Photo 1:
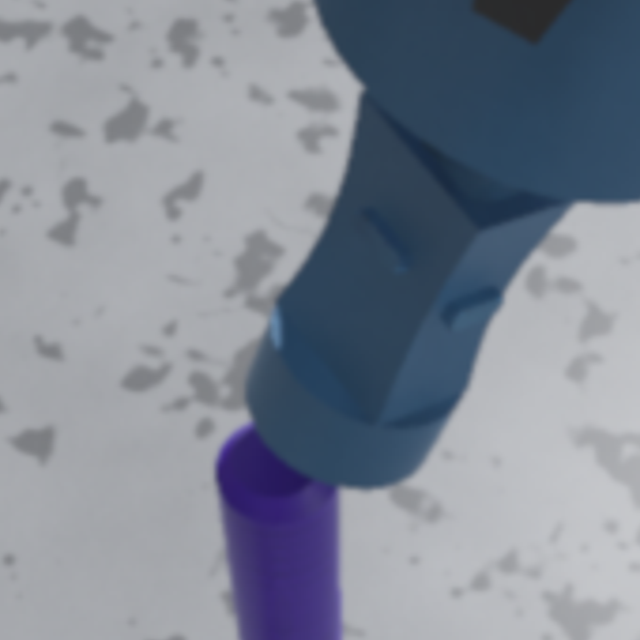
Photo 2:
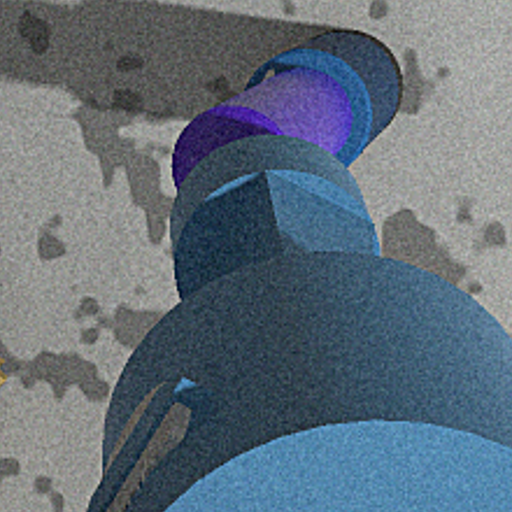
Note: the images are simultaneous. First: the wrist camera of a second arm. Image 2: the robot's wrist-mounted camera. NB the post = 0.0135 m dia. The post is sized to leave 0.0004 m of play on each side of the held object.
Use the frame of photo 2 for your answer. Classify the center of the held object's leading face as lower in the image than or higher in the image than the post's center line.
Lower

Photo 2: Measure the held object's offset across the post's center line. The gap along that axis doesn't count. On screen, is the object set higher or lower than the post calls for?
lower

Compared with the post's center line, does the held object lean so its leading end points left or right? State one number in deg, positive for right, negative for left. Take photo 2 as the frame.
-14.7

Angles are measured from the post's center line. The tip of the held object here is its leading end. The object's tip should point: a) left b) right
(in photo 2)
b

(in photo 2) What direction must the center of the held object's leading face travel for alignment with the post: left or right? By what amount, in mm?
5.0 mm left

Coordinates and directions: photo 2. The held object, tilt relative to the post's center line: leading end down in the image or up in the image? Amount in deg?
14.4° up

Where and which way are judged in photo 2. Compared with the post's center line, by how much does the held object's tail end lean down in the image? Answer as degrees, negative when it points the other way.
14.4

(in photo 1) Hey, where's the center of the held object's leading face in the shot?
(339, 412)

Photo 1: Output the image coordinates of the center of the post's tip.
(276, 458)

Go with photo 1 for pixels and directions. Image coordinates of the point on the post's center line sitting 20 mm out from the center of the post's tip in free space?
(267, 339)

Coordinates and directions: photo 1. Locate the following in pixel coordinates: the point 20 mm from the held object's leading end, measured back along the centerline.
(409, 269)

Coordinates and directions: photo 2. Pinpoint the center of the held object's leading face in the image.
(267, 224)

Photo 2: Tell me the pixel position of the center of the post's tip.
(228, 169)

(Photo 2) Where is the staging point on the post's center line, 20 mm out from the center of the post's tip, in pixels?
(190, 197)

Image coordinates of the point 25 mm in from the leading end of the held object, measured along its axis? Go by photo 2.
(294, 337)

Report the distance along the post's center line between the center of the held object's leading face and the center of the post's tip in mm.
4.6 mm

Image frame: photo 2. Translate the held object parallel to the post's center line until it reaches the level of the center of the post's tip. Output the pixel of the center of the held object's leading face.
(274, 217)

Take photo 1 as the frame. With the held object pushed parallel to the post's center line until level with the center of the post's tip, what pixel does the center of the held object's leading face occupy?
(339, 437)

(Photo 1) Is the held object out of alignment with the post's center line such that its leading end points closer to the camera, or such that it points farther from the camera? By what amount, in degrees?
7.2° closer
